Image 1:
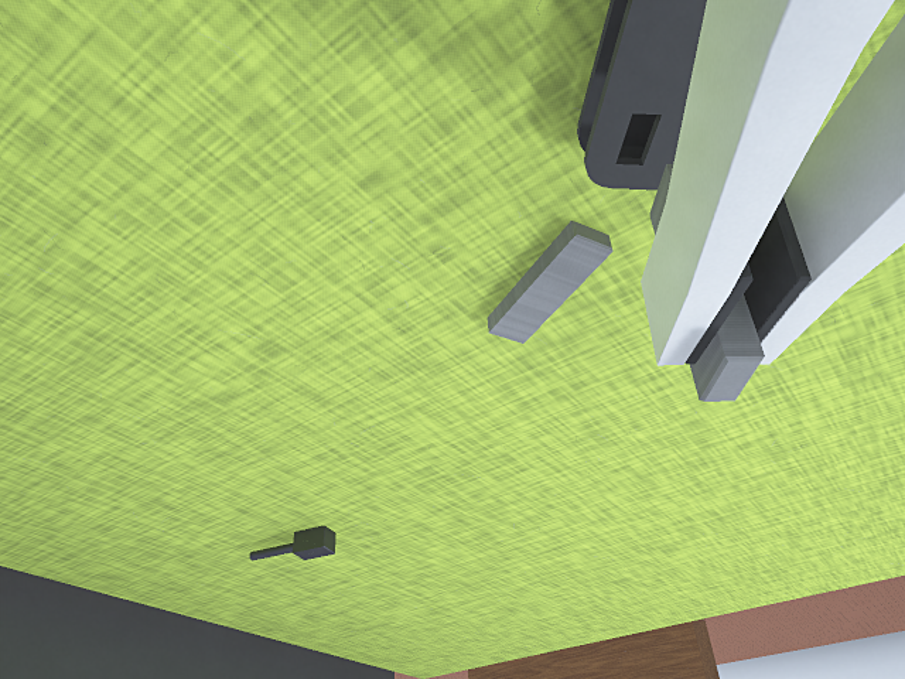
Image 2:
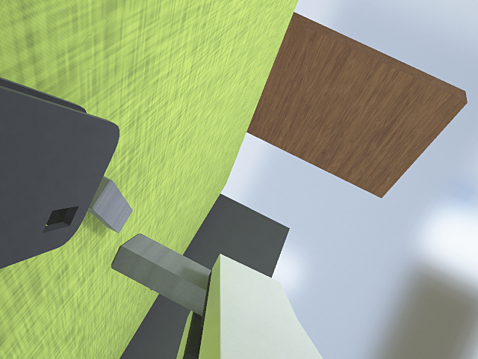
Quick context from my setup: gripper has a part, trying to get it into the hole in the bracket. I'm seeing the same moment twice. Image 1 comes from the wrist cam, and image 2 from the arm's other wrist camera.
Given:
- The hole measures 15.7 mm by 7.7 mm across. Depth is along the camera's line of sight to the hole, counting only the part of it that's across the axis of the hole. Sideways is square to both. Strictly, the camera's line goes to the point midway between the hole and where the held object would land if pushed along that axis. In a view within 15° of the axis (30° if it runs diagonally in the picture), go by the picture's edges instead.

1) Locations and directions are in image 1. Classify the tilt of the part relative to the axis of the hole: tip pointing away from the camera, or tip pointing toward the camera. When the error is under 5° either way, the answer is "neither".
neither
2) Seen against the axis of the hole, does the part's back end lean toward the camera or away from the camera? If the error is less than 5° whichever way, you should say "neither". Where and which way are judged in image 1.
neither
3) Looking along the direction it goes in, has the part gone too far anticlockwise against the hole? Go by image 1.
Yes
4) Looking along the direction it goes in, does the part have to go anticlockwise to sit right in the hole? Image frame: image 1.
No
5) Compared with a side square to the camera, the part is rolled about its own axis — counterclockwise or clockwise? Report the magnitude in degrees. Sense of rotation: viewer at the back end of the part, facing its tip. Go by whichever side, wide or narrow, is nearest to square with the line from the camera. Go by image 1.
Clockwise, 27°
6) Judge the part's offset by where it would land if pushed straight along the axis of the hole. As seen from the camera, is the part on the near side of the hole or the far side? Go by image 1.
near
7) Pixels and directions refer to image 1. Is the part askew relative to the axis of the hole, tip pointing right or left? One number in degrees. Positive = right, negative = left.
2
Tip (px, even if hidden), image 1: [672, 188]
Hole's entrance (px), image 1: [638, 140]
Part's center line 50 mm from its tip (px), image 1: [724, 358]
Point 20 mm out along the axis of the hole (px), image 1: [654, 189]
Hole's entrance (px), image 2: [61, 218]
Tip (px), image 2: [124, 248]
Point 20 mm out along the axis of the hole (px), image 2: [115, 247]
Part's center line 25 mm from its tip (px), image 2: [196, 286]
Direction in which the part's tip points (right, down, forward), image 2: [-0.89, -0.46, 0.03]
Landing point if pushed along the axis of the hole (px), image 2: [58, 213]
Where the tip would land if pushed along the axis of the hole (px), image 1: [651, 128]
